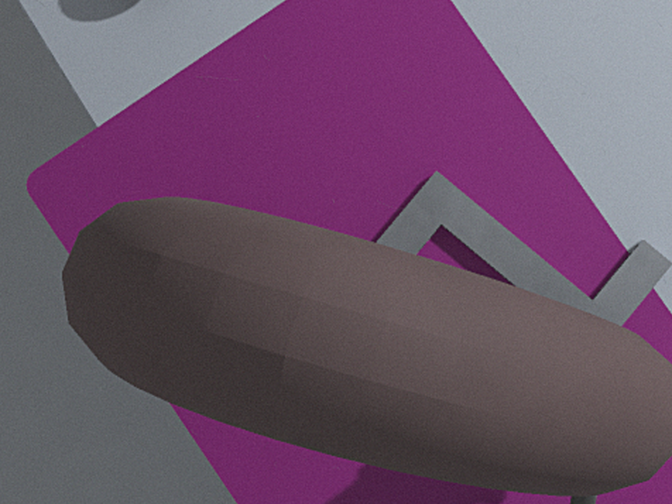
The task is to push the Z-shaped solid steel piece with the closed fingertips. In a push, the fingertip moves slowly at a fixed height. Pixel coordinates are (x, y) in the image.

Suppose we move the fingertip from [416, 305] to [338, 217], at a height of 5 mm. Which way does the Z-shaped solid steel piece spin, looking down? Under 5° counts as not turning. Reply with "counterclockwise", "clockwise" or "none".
clockwise
